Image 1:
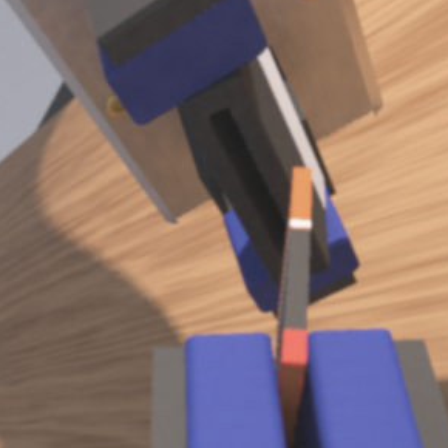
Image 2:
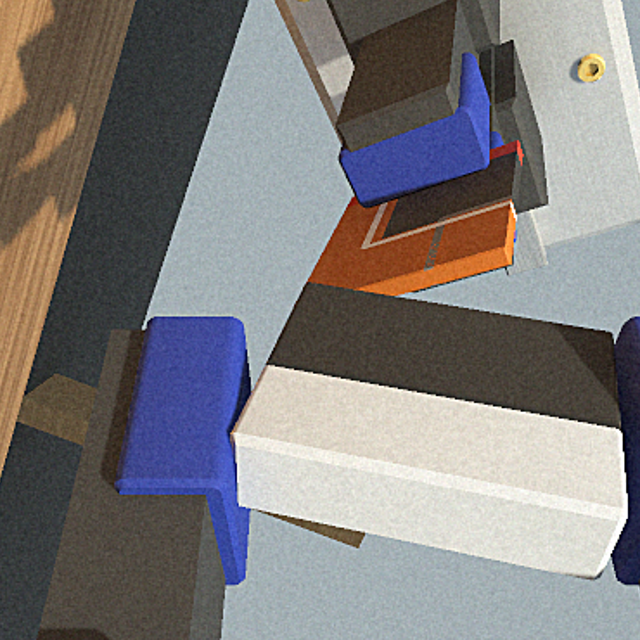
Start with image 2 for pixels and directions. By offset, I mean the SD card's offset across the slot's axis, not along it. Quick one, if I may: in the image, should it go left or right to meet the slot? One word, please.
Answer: right

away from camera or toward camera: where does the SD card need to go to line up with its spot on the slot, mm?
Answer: away from camera, 1.4 mm

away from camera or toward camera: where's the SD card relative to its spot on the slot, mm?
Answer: toward camera, 1.4 mm

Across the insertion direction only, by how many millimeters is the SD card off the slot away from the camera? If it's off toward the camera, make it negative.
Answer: -1.4 mm

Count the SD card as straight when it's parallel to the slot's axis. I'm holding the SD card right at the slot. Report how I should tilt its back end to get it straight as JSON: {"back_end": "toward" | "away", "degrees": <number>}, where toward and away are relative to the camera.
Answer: {"back_end": "toward", "degrees": 2}

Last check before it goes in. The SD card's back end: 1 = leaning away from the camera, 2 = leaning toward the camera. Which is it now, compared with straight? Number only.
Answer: 1

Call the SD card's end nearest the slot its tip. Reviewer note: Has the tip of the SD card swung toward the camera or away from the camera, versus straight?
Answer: The tip has swung 2° toward the camera.
